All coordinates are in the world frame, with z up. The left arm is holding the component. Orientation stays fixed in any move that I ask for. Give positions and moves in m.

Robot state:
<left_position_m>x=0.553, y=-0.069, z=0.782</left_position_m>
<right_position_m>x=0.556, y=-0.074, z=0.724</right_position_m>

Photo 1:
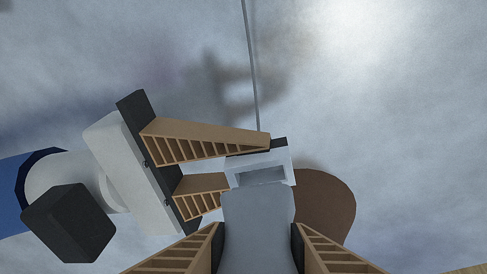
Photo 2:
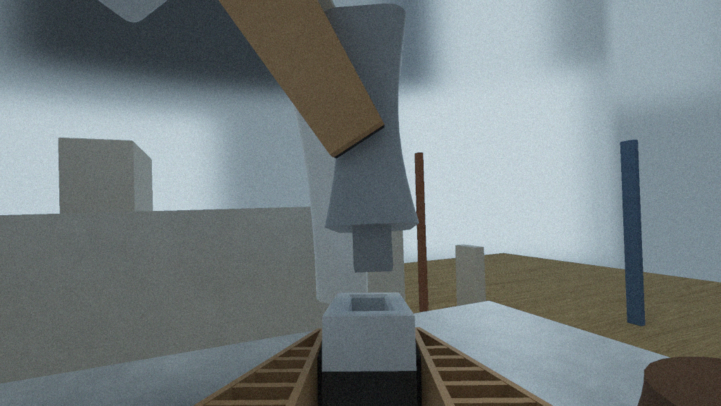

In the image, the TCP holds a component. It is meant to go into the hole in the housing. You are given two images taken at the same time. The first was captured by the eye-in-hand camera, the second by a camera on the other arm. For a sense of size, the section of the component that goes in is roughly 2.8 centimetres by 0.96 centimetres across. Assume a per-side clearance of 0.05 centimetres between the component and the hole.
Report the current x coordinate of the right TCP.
0.556
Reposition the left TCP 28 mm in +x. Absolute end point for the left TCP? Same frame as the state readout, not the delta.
x=0.581, y=-0.069, z=0.782
